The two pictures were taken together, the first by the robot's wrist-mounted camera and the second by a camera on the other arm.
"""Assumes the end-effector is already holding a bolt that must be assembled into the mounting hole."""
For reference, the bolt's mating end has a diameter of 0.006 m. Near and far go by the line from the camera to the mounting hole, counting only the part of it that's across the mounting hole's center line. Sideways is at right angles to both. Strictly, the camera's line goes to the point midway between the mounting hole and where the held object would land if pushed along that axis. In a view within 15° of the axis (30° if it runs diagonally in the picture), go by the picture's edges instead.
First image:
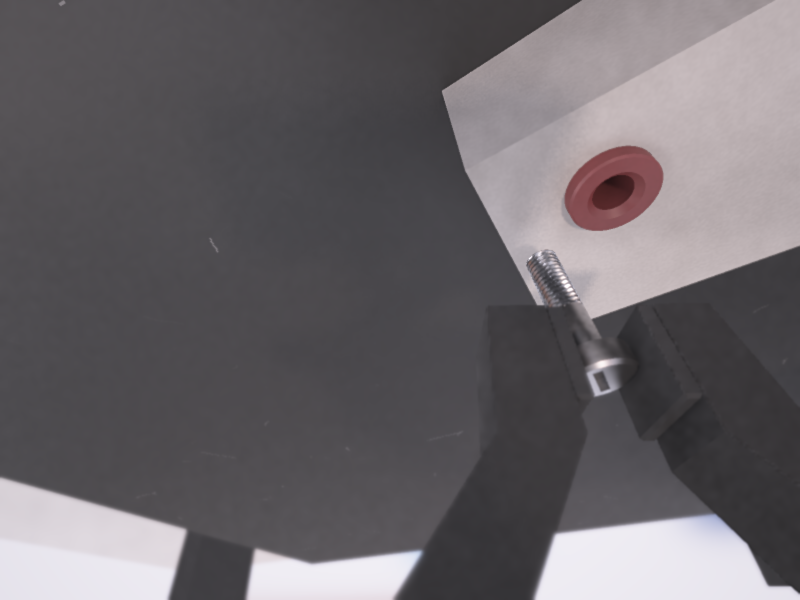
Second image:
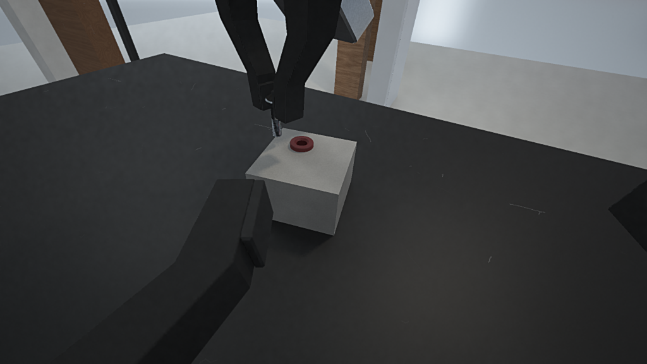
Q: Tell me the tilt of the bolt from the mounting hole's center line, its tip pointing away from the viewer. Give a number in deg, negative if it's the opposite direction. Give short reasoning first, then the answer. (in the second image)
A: If it were straight, the bolt would be seen about 59° from end-on
It's seen about 54° from end-on
Its rear end leans 59 - 54 = 5° toward the viewer, so its tip points away from the viewer
=> 5
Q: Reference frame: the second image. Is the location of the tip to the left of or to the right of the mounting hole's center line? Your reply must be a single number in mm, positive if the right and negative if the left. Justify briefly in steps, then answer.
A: Tip at (277, 134), mounting hole at (301, 141)
Gap along the axis ≈ 3.9 mm
Pushed straight in, it lands at (277, 139)
Its miss has a component of 24.0 px to the left
Scale that way ≈ 1.5 px/mm
Offset = 24.0 / 1.5 = 16.0 mm
=> -16.0
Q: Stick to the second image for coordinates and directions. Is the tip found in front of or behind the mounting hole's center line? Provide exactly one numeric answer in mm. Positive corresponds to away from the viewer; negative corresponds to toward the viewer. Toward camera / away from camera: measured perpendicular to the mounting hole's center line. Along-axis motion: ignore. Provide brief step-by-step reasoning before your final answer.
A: The second image: tip at (277, 134), mounting hole at (301, 141)
The first image: tip at (540, 260), mounting hole at (615, 196)
Let g be the gap along the axis, d the offset away from the second image's camera, and s the offset to the right in the second image
s ≈ -16.0 mm
In the second image it looks 4.4 mm out along the axis: 0.84 g + 0.53 d + 0.03 s = 4.4
In the first image it looks 2.3 mm out along the axis: 0.69 g - 0.71 d - 0.11 s = 2.3
Solving: g = 3.9 mm, d = 3.0 mm
=> 3.0
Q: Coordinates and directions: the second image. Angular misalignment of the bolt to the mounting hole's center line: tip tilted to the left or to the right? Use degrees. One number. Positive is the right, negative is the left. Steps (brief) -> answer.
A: Tip at (277, 134)
10 mm back along its center line: (276, 121)
If it were straight, that would be at (276, 121)
The difference has a component of 0.3 px to the right
At about 1.6 px/mm, that's 0.3 / 1.6 = 0.2 mm
Its rear end leans asin(0.2 / 10) = 1° that way, so its tip points to the left
=> -1
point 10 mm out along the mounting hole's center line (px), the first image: (640, 231)
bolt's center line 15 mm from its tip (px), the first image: (571, 321)
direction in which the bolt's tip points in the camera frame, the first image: [-0.12, -0.77, 0.63]
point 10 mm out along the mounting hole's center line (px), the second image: (301, 128)
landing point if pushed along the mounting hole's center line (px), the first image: (535, 247)
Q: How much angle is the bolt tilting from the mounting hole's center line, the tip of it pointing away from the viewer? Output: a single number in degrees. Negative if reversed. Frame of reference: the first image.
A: -5
